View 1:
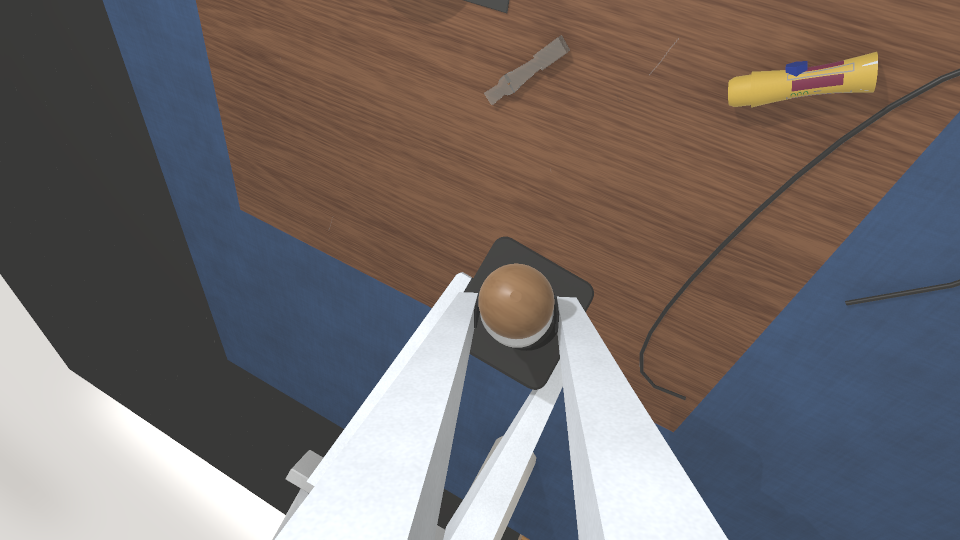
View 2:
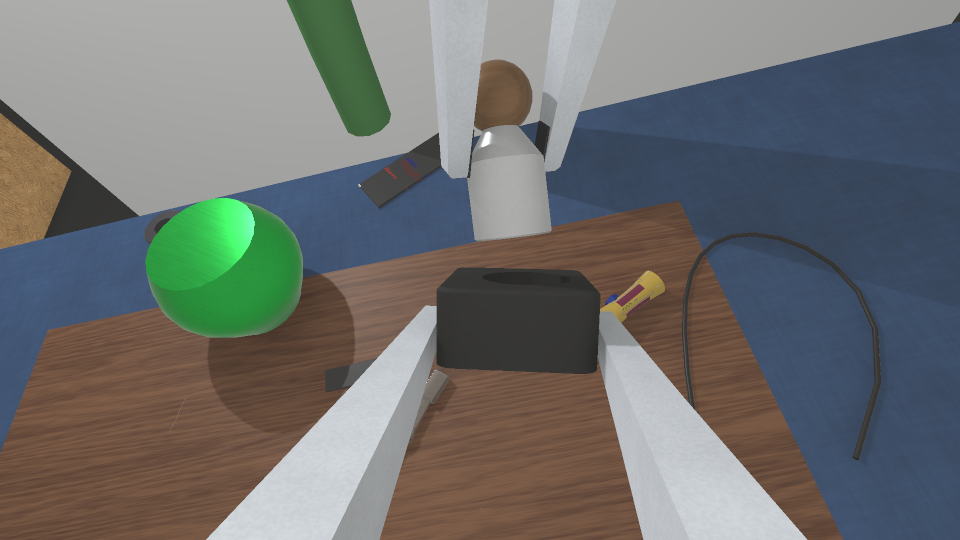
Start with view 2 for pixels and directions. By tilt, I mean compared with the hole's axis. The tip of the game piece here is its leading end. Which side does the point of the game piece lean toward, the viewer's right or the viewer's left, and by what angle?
The viewer's right, 8°
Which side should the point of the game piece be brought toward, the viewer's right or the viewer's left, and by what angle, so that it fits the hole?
The viewer's left, 8°
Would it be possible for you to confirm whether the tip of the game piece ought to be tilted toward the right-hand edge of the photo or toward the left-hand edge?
It ought to be tilted toward the left-hand edge.
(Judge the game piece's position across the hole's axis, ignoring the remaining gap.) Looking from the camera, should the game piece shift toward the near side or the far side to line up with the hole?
Far side
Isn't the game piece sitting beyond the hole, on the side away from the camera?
No
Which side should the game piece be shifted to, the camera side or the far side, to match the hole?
The far side, 2.7 mm.
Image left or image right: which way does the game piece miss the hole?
Image left
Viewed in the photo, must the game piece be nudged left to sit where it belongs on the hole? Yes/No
No
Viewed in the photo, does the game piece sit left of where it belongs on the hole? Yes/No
Yes
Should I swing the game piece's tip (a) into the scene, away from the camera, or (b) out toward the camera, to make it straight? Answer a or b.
a
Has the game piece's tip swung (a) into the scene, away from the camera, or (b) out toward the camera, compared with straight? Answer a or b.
b
